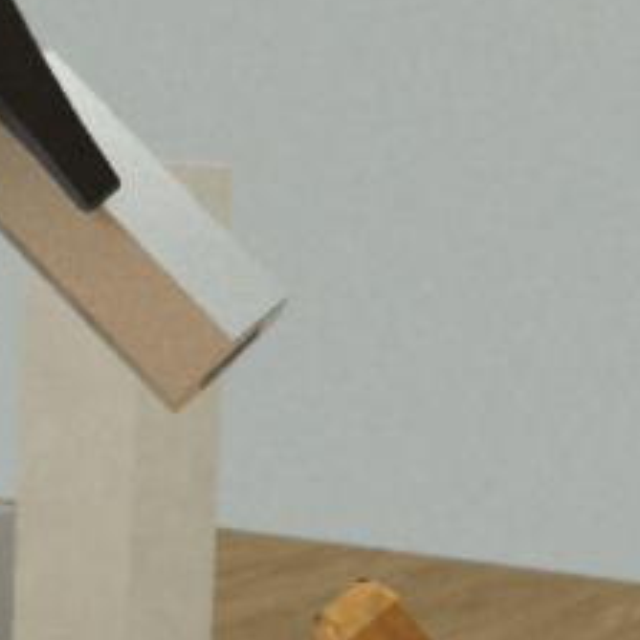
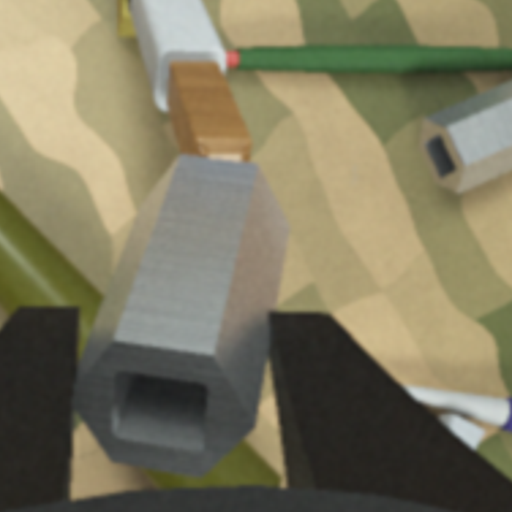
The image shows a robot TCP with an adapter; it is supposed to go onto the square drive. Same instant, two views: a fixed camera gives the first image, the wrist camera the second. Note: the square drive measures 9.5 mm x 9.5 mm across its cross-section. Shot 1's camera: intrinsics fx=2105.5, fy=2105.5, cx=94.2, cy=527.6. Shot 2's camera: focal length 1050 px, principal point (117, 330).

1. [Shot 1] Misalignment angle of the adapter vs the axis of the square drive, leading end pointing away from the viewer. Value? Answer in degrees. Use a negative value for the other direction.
-17

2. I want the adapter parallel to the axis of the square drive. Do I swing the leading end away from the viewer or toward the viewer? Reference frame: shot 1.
Away

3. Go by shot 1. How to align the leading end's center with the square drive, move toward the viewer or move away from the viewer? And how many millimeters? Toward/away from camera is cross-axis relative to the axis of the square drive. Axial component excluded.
Toward, 8.0 mm

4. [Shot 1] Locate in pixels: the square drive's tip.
(345, 602)

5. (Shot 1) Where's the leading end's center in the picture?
(230, 357)

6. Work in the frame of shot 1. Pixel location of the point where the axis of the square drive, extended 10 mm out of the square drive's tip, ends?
(293, 538)

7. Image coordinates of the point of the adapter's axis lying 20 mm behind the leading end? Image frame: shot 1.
(113, 234)

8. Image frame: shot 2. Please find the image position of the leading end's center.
(214, 215)

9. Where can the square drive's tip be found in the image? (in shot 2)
(223, 169)

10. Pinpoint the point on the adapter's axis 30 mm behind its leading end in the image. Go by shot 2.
(175, 353)

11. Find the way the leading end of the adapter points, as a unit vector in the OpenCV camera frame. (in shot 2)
[0.22, -0.61, 0.76]

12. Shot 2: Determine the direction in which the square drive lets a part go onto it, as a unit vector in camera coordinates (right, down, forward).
[-0.09, -0.59, 0.81]

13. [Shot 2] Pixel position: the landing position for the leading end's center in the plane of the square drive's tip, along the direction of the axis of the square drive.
(184, 122)

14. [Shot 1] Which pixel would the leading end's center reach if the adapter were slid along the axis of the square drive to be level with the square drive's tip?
(381, 546)
